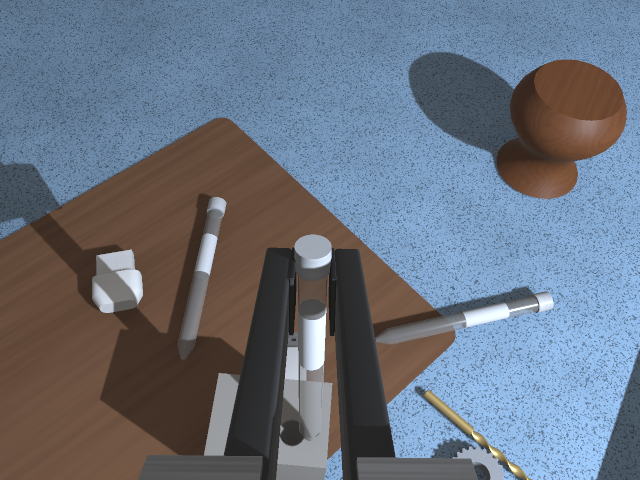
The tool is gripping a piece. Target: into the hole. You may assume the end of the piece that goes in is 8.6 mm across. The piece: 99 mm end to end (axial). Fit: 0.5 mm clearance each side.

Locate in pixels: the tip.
(310, 438)
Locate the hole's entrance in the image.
(291, 432)
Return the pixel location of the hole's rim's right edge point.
(304, 432)
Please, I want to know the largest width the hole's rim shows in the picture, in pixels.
25 px
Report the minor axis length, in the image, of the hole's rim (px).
24 px
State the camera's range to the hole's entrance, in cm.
23.8 cm
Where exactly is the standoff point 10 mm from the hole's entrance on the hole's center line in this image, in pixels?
(291, 425)
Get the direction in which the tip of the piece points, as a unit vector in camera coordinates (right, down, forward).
[-0.02, 0.76, 0.65]
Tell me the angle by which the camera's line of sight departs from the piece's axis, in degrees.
30°
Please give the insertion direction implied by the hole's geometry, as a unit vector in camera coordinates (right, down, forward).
[-0.03, 0.54, 0.84]
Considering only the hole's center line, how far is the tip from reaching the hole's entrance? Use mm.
Unclear from nearly end-on: probably 0 to 13 mm. A look from the side would help.
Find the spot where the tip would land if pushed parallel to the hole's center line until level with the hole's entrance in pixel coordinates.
(310, 438)
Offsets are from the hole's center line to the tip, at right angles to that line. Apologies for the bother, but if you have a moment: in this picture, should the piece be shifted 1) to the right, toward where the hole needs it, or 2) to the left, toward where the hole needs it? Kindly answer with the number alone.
2
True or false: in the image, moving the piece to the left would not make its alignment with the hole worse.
True
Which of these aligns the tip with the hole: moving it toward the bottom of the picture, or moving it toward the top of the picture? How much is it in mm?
Up, 2 mm
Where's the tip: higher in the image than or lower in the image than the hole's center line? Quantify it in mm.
Lower, 2 mm
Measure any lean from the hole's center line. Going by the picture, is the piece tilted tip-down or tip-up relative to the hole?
tip-down
